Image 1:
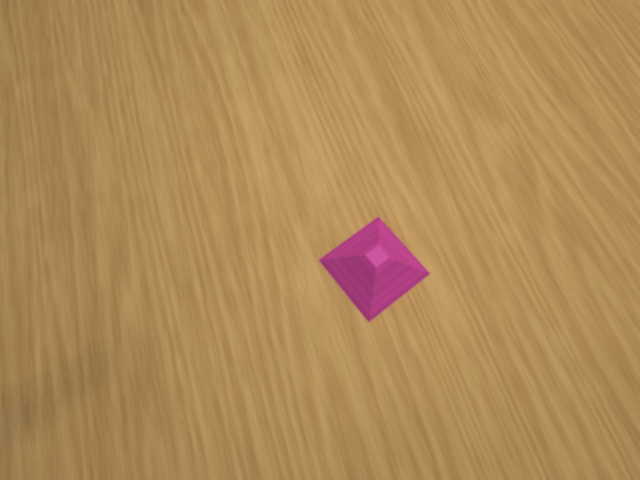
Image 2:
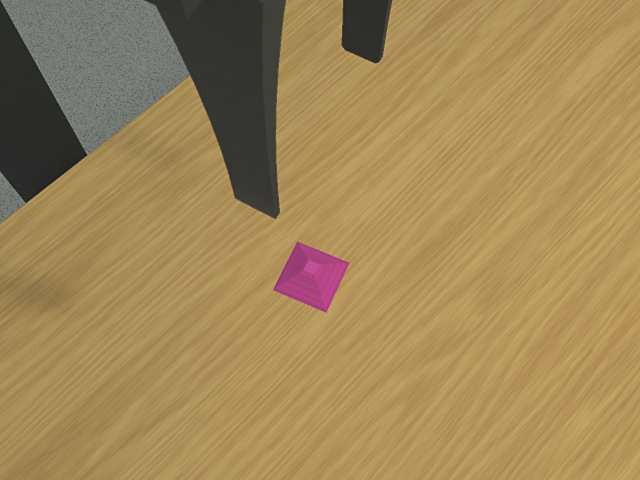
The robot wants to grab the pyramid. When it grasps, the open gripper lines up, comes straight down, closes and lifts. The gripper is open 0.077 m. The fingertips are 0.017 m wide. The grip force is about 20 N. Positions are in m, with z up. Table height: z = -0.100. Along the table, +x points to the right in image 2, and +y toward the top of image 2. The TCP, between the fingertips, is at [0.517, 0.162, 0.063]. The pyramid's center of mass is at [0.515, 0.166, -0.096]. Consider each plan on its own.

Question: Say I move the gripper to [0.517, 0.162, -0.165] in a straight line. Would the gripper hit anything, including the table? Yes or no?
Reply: Yes

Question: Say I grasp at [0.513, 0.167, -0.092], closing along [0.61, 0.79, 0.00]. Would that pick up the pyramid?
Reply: No

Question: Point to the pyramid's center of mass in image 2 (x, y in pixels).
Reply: [311, 273]

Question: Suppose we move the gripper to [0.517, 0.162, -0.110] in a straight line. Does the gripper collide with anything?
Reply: Yes

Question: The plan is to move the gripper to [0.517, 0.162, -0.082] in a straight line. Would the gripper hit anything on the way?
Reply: No

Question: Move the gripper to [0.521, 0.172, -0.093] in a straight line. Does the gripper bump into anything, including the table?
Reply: No

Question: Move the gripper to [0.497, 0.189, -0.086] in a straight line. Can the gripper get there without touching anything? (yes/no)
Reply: yes
